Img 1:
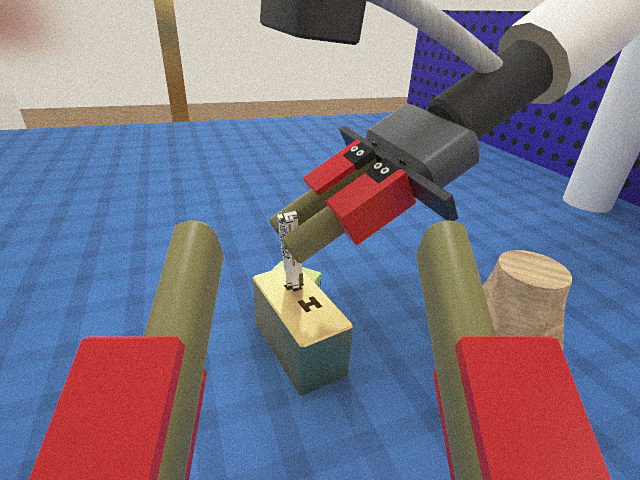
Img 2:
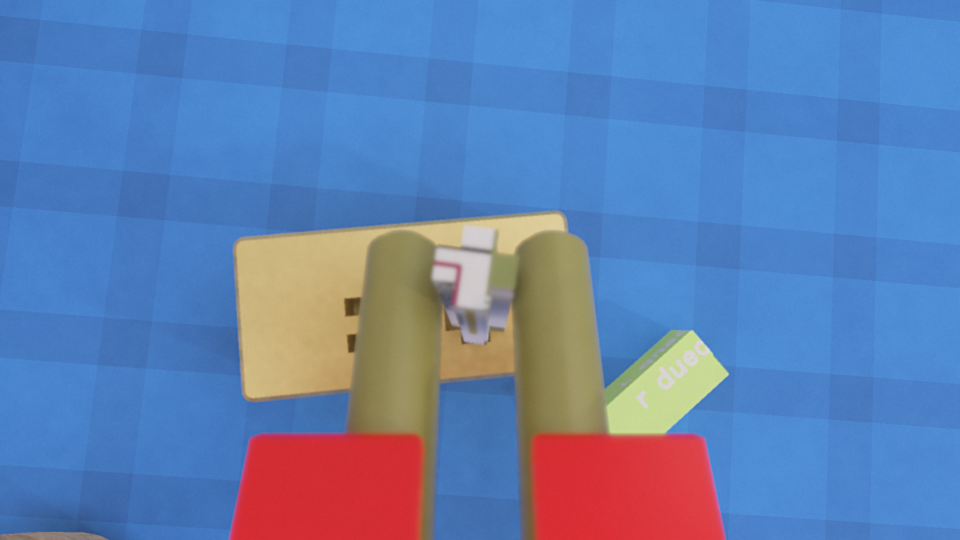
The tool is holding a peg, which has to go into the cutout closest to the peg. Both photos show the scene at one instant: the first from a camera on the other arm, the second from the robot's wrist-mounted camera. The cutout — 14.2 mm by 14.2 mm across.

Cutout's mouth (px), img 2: [473, 313]
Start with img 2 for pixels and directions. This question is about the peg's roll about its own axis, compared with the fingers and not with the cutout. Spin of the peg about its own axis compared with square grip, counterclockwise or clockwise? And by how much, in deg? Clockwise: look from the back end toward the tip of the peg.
Clockwise, 8.0°
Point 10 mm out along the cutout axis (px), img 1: [294, 274]
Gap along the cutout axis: 1.4 mm
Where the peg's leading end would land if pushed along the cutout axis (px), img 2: [479, 317]
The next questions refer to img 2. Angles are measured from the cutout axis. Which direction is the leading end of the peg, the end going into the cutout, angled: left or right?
right
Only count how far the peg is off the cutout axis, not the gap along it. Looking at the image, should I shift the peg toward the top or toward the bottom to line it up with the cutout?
Shift it toward the top of the image.
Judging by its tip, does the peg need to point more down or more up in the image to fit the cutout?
up
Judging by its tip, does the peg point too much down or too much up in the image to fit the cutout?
down
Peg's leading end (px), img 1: [294, 282]
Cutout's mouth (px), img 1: [294, 285]
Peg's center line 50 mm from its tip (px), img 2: [476, 279]
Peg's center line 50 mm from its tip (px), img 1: [288, 227]
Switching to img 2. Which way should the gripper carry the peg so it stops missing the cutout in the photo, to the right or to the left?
It should carry it to the left.
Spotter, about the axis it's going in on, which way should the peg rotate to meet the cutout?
Counterclockwise
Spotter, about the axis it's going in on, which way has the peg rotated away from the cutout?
Clockwise
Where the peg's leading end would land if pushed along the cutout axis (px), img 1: [294, 283]
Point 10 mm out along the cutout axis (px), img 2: [475, 313]
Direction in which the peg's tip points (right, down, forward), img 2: [0.01, 0.21, 0.98]
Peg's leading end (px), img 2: [479, 317]
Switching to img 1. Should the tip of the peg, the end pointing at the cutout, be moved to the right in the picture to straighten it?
No
